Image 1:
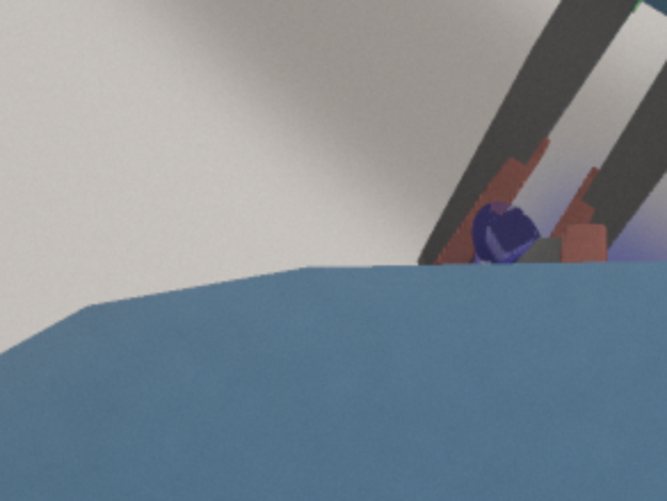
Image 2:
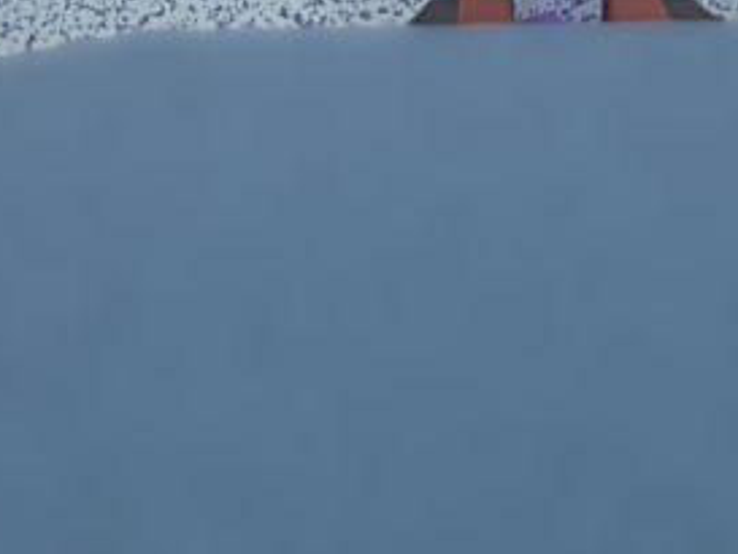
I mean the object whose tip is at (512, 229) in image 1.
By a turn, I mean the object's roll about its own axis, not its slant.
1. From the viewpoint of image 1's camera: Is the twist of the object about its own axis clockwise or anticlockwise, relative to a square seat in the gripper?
Clockwise
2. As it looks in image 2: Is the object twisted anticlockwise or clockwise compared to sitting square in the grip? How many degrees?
Anticlockwise, 28°
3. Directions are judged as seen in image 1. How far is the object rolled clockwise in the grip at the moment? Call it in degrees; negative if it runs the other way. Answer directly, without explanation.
28
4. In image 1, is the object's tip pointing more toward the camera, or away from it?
Toward
